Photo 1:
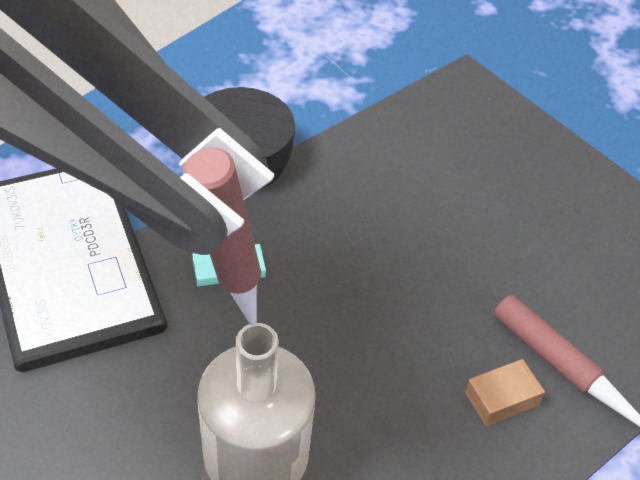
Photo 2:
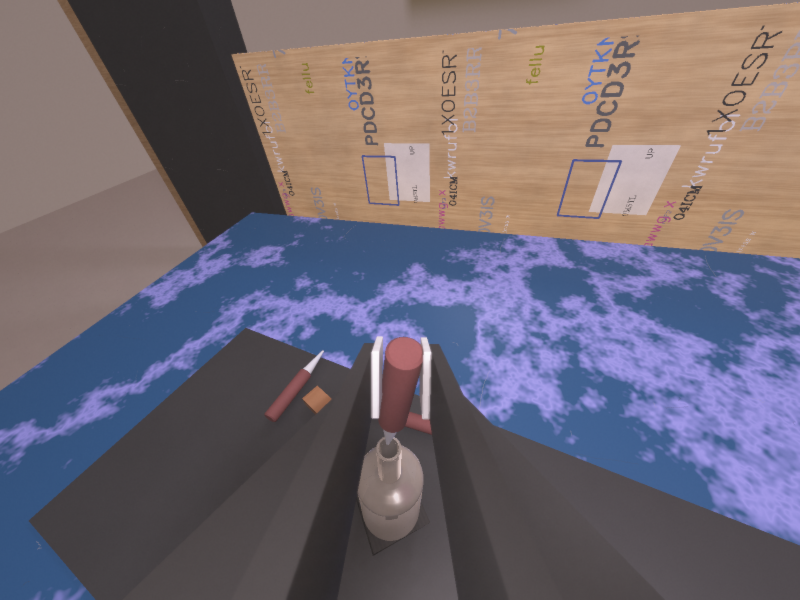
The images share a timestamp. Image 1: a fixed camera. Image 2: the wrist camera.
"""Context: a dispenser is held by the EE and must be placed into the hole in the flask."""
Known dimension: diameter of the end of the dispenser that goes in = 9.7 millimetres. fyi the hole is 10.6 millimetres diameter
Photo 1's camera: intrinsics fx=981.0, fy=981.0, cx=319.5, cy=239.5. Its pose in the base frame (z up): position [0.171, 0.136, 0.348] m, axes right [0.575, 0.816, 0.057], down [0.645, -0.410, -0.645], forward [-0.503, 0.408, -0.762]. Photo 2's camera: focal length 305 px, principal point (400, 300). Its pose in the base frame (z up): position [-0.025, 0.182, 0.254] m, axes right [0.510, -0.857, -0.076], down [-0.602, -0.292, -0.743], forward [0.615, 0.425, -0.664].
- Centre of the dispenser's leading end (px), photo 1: (253, 324)
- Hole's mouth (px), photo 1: (257, 340)
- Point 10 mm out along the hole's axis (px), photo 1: (257, 324)
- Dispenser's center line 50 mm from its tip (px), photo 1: (228, 235)
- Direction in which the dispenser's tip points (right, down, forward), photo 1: [0.08, 0.54, 0.84]
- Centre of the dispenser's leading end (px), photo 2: (387, 442)
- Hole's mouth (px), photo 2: (388, 447)
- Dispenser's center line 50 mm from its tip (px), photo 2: (396, 396)
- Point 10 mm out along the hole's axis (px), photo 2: (388, 438)
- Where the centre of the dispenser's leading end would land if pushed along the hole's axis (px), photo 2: (388, 450)
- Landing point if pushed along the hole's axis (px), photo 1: (253, 338)

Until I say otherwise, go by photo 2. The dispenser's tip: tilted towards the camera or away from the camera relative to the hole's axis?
Away

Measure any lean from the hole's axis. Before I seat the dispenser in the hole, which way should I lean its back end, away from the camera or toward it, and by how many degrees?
Away from the camera, by 7 degrees.

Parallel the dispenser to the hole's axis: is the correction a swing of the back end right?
No

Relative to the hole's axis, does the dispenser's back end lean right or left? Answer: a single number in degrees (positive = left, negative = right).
-5

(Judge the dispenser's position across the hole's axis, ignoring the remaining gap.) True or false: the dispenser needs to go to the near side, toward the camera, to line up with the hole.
False

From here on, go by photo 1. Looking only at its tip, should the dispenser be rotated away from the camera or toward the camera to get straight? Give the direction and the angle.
Toward the camera, 2°

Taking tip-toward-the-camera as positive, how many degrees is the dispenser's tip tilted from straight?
-2 degrees

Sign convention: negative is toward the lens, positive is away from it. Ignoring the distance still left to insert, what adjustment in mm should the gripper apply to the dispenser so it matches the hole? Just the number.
-1

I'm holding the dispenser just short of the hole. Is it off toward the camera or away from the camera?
It's off away from the camera.
